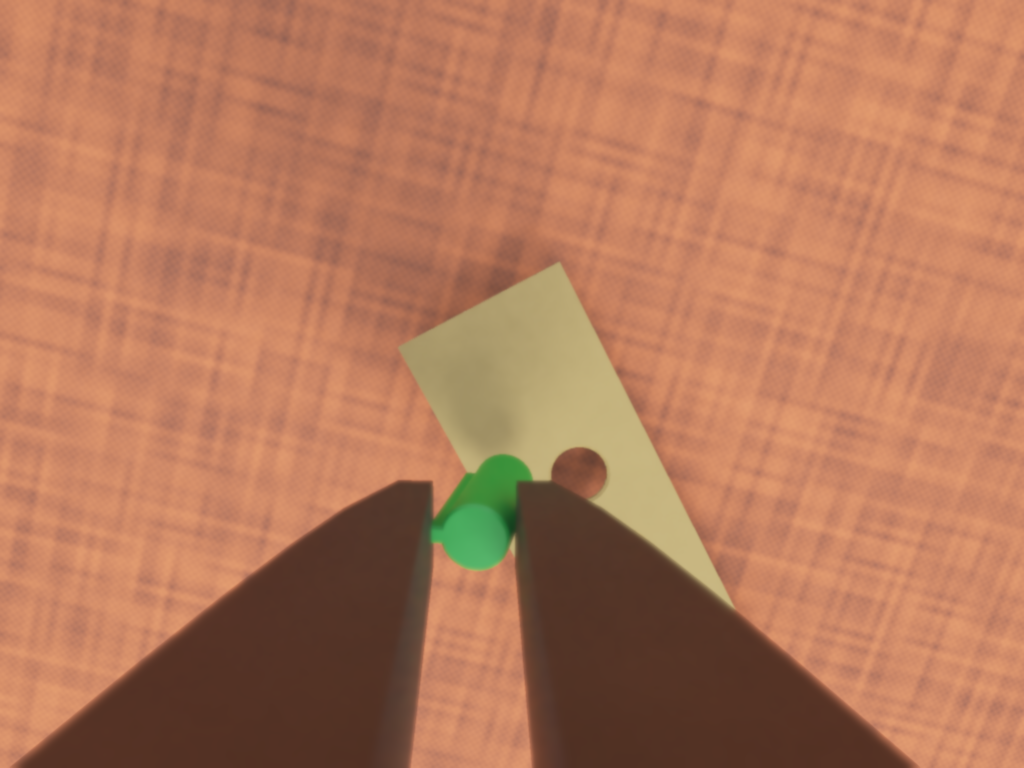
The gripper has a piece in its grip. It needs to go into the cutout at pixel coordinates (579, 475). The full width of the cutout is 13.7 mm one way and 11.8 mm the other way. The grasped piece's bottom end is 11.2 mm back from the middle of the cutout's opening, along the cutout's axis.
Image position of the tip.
[504, 481]

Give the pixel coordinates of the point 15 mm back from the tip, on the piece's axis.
[489, 509]

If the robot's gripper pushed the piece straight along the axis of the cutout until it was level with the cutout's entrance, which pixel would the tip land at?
[503, 464]

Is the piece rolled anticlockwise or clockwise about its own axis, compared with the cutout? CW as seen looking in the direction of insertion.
Clockwise

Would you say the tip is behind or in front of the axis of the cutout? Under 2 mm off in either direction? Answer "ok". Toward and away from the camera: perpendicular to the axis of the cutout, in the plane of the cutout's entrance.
In front

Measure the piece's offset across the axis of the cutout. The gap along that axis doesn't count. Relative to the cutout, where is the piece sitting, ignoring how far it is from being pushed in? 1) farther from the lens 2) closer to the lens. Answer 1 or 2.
2
